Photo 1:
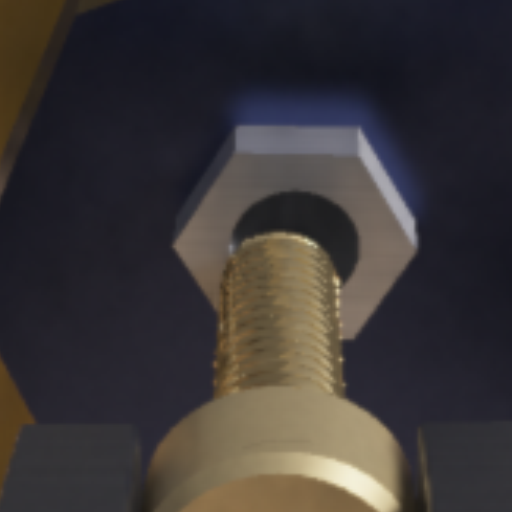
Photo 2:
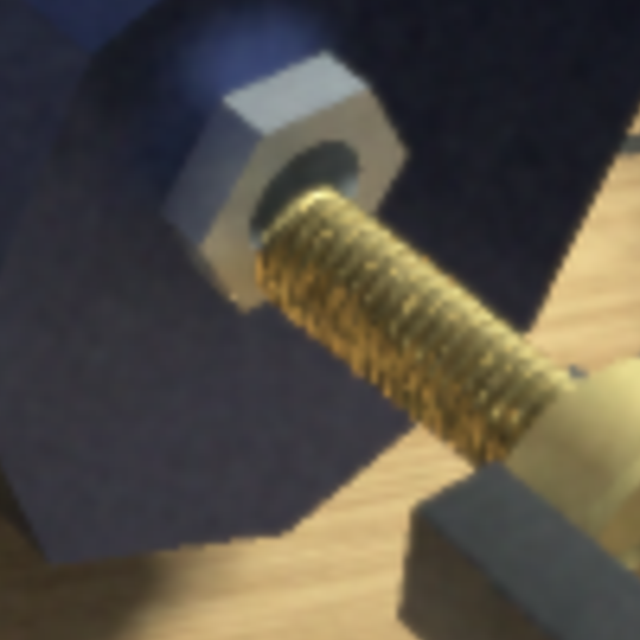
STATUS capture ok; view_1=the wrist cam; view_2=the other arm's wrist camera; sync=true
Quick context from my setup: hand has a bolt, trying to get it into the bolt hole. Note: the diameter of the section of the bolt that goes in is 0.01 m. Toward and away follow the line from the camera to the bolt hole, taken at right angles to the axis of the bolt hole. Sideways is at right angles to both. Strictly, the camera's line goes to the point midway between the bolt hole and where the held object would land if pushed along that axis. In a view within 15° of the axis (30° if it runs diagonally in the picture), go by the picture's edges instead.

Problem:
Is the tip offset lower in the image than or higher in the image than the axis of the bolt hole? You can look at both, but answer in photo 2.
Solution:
Lower
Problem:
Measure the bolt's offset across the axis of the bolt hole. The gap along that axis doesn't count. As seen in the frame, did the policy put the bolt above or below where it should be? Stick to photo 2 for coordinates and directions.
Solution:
Below
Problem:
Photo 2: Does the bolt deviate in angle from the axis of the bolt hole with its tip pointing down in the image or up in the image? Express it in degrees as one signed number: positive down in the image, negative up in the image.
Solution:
+1
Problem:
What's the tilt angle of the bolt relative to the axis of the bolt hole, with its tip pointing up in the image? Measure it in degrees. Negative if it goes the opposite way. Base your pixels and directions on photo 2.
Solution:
-1
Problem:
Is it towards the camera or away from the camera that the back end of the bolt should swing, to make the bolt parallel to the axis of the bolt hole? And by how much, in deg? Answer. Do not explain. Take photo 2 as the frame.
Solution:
0°
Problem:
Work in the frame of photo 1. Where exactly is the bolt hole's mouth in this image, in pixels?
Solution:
(295, 248)
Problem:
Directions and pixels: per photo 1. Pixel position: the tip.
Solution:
(278, 281)
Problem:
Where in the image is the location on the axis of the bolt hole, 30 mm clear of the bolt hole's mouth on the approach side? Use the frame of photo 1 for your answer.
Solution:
(292, 457)
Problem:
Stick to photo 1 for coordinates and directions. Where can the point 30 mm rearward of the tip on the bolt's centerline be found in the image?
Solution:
(279, 493)
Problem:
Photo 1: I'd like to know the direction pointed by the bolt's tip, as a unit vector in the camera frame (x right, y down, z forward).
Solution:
[-0.02, -0.46, 0.89]
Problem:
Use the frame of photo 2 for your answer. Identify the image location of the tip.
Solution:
(299, 241)
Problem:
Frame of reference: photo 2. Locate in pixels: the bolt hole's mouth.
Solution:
(305, 201)
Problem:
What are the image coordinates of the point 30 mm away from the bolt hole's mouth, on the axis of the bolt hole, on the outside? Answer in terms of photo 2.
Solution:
(571, 425)
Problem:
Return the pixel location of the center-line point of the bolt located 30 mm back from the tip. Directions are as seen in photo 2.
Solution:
(570, 462)
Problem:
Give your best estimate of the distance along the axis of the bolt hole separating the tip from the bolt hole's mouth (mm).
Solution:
1 mm
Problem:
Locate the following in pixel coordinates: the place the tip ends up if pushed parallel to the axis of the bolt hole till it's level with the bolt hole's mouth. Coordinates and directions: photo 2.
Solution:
(288, 232)
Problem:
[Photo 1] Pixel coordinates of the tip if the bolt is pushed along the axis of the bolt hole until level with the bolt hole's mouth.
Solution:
(278, 273)
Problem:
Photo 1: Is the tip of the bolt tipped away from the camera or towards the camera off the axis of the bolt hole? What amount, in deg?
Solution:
Away, 1°
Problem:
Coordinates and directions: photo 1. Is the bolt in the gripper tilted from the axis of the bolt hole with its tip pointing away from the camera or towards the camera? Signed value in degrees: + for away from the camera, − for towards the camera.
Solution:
+1
